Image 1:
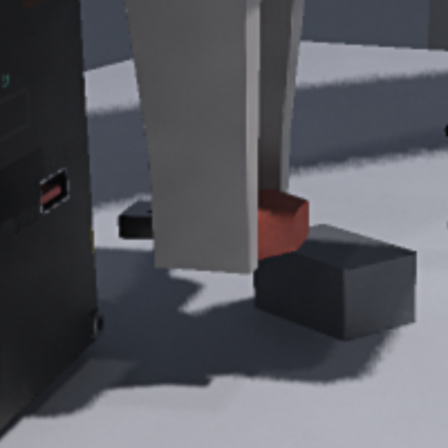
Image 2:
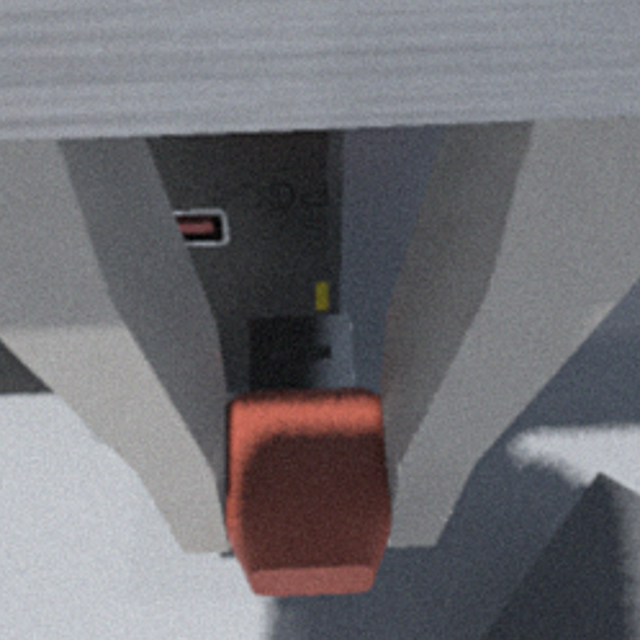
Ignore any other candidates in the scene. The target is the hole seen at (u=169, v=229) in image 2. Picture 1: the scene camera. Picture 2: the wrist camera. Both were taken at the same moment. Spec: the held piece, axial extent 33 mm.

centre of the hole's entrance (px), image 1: (54, 190)
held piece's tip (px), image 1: (127, 219)
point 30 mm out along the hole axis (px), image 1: (218, 197)
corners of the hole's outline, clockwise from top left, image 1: (40, 184), (65, 168), (67, 196), (42, 213)
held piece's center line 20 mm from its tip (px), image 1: (232, 222)
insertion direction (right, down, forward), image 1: [-0.97, -0.07, 0.22]
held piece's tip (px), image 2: (299, 325)
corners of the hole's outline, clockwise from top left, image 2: (112, 215), (221, 211), (225, 241), (119, 245)
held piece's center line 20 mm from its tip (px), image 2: (306, 472)
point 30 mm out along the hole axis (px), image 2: (159, 453)
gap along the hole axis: 8.3 mm
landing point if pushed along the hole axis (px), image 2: (297, 271)
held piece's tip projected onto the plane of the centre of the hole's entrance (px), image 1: (85, 217)
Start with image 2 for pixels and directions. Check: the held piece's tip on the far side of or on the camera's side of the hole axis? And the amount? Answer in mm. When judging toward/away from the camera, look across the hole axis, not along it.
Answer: 7.4 mm to the far side
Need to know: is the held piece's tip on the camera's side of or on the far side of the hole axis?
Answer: far side
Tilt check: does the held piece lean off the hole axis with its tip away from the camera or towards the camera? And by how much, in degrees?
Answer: 1 degree away
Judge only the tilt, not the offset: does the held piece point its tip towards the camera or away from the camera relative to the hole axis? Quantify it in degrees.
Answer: 1 degree away
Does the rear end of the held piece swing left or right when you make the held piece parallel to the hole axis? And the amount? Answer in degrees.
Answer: 1 degree left
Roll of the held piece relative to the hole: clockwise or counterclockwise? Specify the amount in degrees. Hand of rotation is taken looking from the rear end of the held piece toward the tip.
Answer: 0 degrees
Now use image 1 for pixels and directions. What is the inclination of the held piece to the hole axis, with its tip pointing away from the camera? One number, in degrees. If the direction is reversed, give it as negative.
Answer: 0
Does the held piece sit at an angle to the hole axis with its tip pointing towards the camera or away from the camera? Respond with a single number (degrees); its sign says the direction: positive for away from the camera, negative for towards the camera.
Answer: 0
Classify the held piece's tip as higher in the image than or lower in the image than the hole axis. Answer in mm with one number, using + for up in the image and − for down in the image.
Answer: -4.6
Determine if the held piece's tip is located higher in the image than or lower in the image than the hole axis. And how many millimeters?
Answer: 4.6 mm lower
